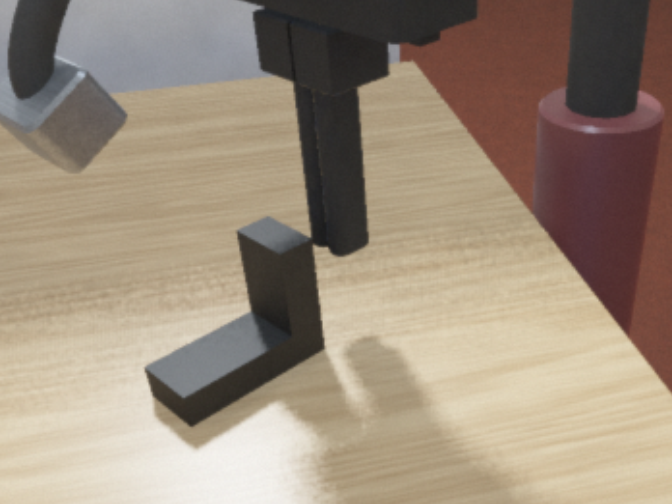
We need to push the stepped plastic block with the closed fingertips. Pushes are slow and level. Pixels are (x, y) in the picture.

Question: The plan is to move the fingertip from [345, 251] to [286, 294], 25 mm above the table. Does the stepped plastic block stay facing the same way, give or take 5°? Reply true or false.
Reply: true
